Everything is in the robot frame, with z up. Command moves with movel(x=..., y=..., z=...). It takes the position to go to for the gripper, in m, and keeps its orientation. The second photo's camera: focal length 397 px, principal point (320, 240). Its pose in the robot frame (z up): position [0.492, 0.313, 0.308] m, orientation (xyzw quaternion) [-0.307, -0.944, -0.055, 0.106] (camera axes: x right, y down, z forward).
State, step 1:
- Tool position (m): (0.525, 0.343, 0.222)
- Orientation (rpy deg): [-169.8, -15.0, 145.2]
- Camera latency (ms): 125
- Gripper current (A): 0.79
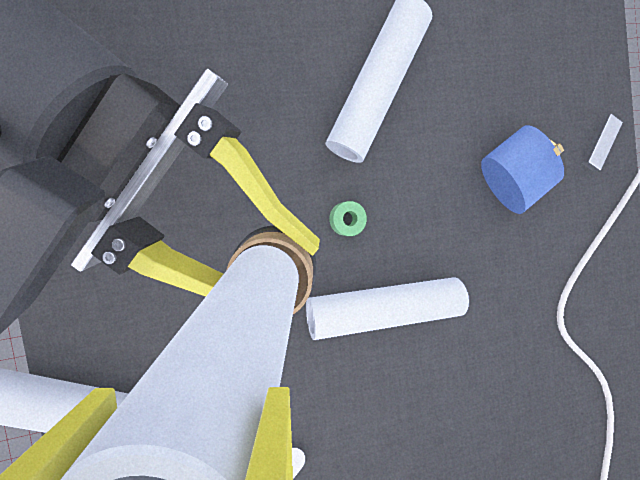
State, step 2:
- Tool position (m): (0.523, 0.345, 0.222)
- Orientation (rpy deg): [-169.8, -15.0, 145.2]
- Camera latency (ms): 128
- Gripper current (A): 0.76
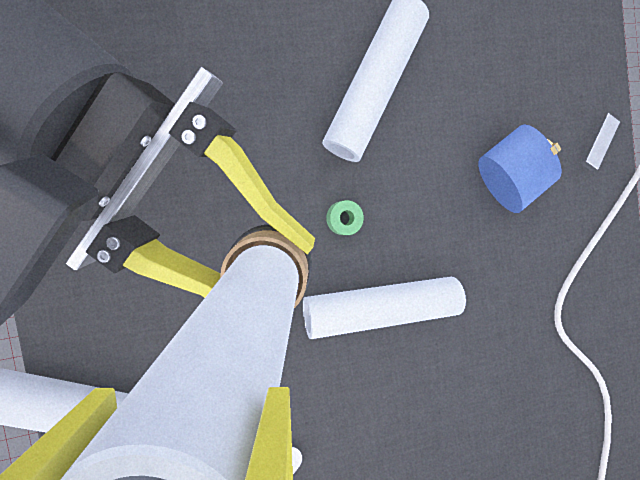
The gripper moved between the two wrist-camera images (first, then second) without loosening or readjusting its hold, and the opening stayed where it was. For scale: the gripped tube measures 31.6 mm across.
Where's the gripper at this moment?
(0.523, 0.345, 0.222)
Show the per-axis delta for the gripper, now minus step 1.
(-0.002, 0.002, 0.000)
